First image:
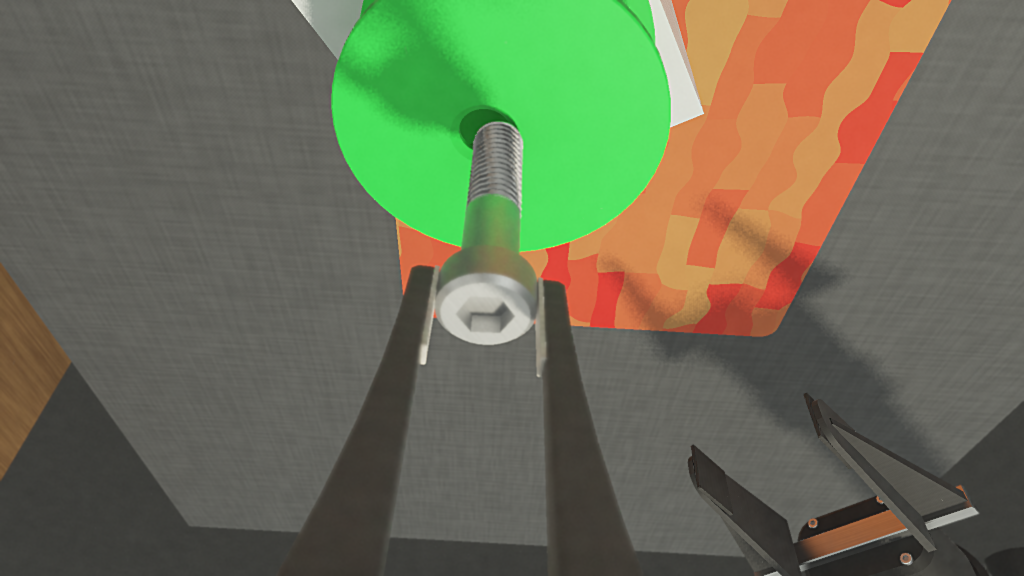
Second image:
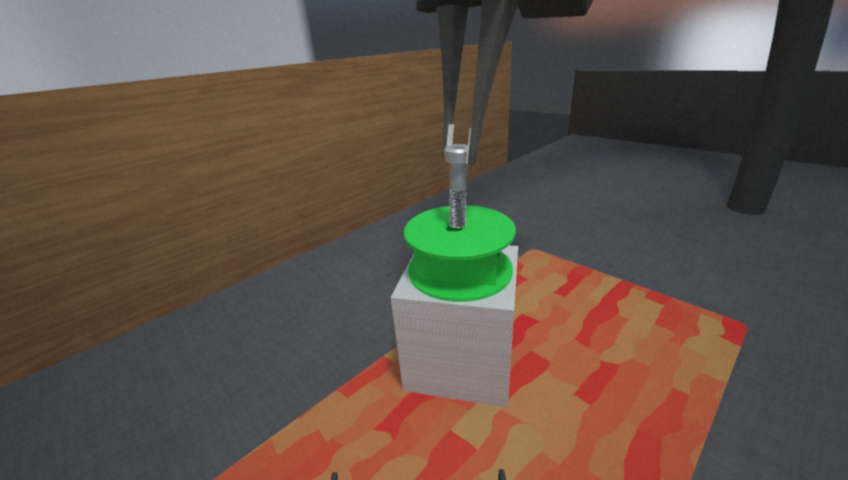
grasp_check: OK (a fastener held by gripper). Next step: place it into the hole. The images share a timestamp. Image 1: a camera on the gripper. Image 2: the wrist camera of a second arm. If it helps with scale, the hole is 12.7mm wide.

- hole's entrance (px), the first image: [484, 135]
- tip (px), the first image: [498, 141]
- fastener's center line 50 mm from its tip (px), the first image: [487, 288]
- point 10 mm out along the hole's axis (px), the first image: [481, 160]
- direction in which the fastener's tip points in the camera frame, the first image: [0.03, -0.70, 0.71]
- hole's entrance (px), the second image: [454, 226]
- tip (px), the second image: [457, 225]
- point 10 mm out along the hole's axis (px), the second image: [453, 214]
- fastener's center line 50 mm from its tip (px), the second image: [458, 157]
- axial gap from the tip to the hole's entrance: 2.2 mm
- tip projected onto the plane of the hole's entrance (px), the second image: [457, 227]
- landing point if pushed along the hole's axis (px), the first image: [499, 136]
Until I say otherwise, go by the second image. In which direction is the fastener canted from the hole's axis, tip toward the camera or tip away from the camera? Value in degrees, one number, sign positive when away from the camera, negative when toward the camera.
-2
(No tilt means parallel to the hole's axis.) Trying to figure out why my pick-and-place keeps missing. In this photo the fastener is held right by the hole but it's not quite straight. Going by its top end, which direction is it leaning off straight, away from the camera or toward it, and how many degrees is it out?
Away from the camera, 2°
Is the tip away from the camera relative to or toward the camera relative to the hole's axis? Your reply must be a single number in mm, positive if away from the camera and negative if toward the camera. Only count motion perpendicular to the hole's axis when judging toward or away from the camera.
-2.4
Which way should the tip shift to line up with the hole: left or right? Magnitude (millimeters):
left, 2.6 mm
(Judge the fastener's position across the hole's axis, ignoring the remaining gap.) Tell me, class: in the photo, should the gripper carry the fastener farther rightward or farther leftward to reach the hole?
It should carry it farther leftward.
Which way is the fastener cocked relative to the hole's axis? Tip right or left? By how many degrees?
left, 2°
